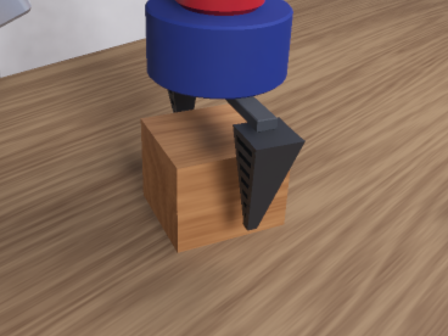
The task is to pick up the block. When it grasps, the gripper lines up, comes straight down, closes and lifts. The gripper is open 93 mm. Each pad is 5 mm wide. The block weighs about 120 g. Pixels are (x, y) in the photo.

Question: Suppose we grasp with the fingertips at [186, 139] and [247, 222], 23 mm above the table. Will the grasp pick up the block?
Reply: Yes
